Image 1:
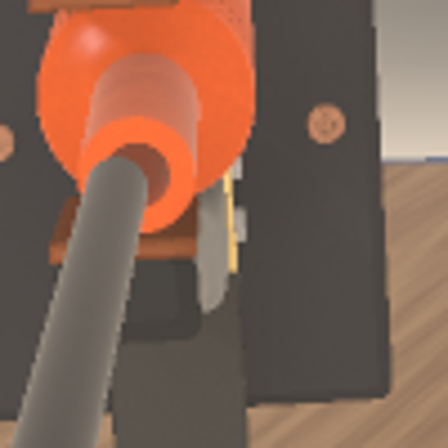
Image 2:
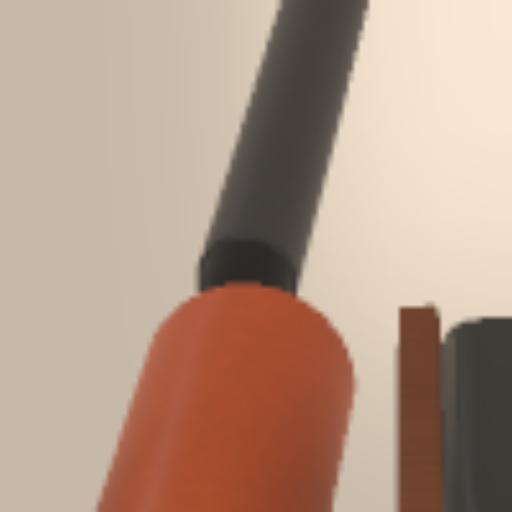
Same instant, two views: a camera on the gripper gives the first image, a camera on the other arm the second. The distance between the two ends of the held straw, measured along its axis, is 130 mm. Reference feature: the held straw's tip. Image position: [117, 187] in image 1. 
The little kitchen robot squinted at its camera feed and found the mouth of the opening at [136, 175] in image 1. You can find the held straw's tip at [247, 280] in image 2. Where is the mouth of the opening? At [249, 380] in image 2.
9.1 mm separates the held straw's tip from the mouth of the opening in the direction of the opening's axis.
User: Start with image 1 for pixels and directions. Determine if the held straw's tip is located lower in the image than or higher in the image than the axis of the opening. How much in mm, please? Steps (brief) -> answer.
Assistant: Tip at [117, 187], opening at [136, 175]
Gap along the axis ≈ 9.1 mm
Pushed straight in, it lands at [120, 164]
Its miss has a component of 11.5 px up in the image
Scale that way ≈ 11.48 px/mm
Offset = 11.5 / 11.48 = 1.0 mm
=> higher, 1.0 mm
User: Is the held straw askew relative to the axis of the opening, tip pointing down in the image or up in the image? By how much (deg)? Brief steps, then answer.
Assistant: Tip at [117, 187]
50 mm back along its center line: [76, 354]
If it were straight, that would be at [93, 348]
The difference has a component of 6.4 px down in the image
At about 14.2 px/mm, that's 6.4 / 14.2 = 0.5 mm
Its tail end leans asin(0.5 / 50) = 1° that way, so its tip points up in the image
=> up, 1°
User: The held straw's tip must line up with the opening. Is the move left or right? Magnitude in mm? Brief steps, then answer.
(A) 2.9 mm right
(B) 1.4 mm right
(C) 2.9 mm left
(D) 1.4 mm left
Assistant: Tip at [117, 187], opening at [136, 175]
Gap along the axis ≈ 9.1 mm
Pushed straight in, it lands at [120, 164]
Its miss has a component of 15.9 px left
Scale that way ≈ 11.64 px/mm
Offset = 15.9 / 11.64 = 1.4 mm
=> B
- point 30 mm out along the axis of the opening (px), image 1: [126, 259]
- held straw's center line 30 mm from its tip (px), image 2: [308, 62]
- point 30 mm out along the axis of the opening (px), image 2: [309, 152]
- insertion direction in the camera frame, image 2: [-0.03, 0.47, -0.88]
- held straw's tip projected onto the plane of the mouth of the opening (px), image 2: [226, 356]
